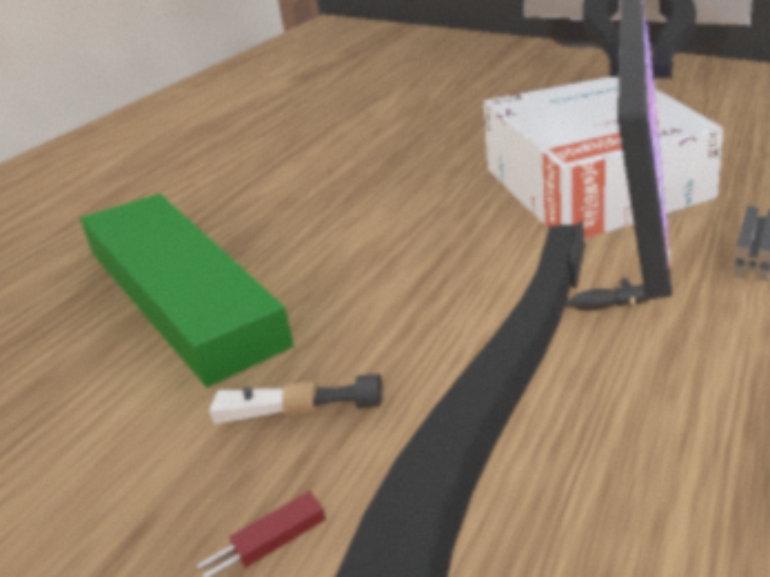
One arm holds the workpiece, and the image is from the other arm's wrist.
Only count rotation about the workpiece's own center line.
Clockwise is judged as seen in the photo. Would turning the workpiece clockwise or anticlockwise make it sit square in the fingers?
Clockwise
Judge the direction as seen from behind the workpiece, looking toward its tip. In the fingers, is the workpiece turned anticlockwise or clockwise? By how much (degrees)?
9° clockwise
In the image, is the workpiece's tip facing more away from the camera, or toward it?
Toward
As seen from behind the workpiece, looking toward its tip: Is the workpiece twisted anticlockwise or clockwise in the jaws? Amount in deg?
9° clockwise
